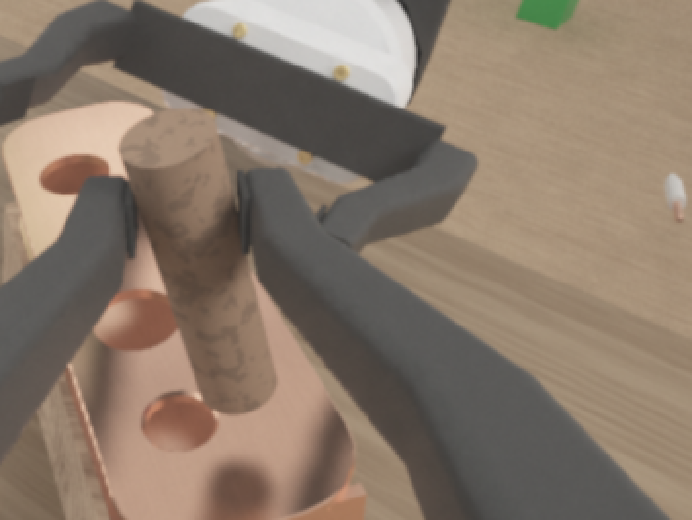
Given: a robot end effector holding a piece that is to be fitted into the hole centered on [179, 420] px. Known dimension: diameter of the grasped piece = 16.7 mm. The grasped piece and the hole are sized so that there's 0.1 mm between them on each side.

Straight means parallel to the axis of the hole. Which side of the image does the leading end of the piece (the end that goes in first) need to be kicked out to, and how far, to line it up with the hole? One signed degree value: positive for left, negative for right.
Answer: 9°
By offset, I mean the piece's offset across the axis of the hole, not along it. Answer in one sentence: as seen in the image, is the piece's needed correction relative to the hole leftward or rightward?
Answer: Its needed correction is leftward.
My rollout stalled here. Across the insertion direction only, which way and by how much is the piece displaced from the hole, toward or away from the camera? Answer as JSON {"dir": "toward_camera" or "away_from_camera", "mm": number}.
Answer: {"dir": "toward_camera", "mm": 6.6}
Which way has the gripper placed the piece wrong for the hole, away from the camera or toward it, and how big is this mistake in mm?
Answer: Toward the camera, 6.6 mm.
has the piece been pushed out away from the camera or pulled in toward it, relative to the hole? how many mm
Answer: pulled in toward the camera, 6.6 mm
